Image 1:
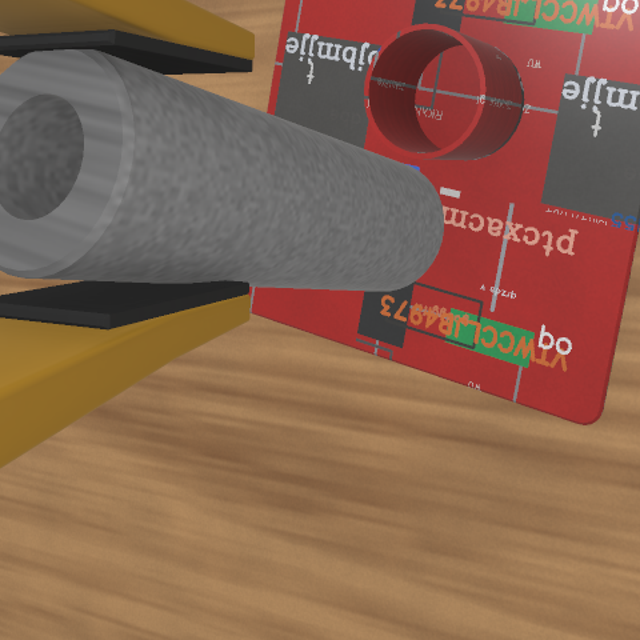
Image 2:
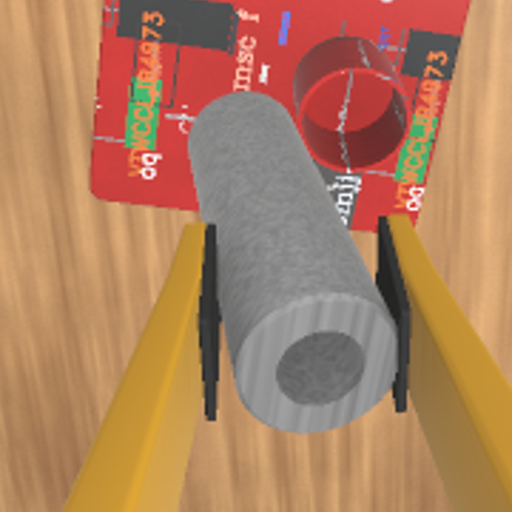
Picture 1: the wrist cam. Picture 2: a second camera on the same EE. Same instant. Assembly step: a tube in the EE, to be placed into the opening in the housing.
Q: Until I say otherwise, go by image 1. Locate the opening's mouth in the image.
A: [422, 91]
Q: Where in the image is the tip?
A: [384, 225]
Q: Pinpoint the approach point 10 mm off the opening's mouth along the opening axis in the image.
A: [402, 87]
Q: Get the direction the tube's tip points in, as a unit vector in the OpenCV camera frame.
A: [0.39, 0.17, 0.90]
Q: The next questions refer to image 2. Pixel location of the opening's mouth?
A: [354, 121]
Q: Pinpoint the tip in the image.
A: [242, 142]
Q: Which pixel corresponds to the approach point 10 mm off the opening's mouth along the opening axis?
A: [359, 137]
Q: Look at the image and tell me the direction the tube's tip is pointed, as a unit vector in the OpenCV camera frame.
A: [-0.19, -0.36, 0.91]
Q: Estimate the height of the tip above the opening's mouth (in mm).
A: 14
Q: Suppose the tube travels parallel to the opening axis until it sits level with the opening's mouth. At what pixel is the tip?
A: [243, 120]
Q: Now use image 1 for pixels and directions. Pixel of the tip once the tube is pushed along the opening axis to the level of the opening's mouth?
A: [414, 221]
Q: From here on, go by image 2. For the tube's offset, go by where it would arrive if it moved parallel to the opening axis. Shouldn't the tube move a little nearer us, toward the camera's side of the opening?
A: No
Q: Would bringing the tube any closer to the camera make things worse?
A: Yes
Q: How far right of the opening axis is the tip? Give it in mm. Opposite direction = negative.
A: -30
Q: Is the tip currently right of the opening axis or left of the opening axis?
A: Left
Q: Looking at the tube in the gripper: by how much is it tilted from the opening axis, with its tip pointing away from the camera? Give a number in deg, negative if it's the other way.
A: -1
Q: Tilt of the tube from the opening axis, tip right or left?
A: Left
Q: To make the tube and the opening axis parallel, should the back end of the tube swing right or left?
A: Left
